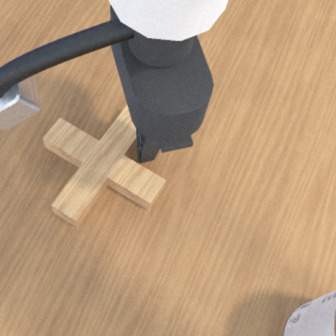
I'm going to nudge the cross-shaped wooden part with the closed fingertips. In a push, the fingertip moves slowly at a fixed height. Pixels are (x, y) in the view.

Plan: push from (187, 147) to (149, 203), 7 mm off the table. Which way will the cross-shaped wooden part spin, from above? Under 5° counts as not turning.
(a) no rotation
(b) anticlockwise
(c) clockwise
c

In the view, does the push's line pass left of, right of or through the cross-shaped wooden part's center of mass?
Right of it

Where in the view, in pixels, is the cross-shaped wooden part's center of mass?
(103, 163)

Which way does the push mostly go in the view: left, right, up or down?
down
